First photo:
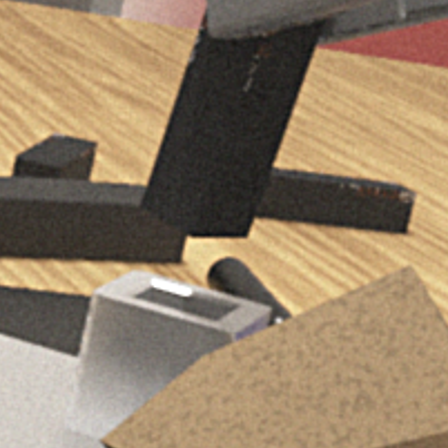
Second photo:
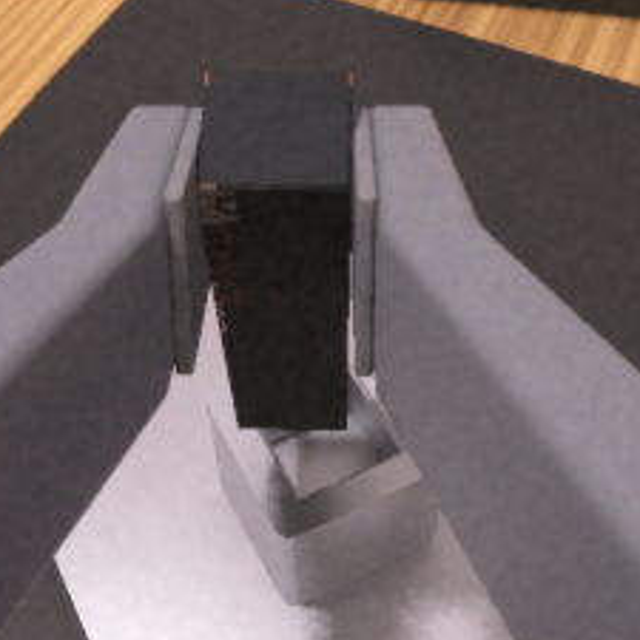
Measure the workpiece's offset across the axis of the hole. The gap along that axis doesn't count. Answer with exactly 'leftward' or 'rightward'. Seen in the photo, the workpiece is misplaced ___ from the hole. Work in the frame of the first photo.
leftward
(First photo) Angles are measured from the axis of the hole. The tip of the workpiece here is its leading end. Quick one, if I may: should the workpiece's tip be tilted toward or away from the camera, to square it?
Toward
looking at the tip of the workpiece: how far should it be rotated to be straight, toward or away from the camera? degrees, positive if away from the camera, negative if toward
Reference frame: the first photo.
-5°
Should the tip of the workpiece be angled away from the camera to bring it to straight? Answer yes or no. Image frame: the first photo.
no
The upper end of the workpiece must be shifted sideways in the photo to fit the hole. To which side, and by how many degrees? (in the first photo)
Left, 6°
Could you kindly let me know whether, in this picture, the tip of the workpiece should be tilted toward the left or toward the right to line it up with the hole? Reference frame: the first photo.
The tip should be tilted toward the right.
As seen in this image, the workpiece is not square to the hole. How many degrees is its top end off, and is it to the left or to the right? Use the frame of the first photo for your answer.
6 degrees, to the right
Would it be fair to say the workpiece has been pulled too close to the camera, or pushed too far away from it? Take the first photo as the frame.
pulled
